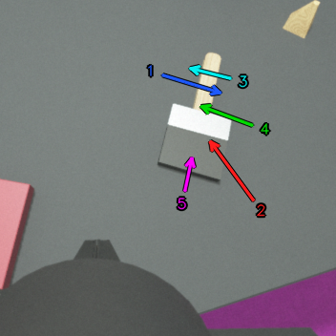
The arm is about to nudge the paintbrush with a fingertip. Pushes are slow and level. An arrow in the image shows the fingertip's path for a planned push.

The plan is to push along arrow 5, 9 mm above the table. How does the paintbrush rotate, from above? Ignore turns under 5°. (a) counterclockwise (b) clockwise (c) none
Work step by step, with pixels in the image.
The push goes from [185, 190] to [191, 158].
In the image, it goes mostly up.
The center of mass is at [198, 123].
The push's line passes through the center of mass.
Pushing up, through the center of mass, slides it with almost no turn.
Answer: c
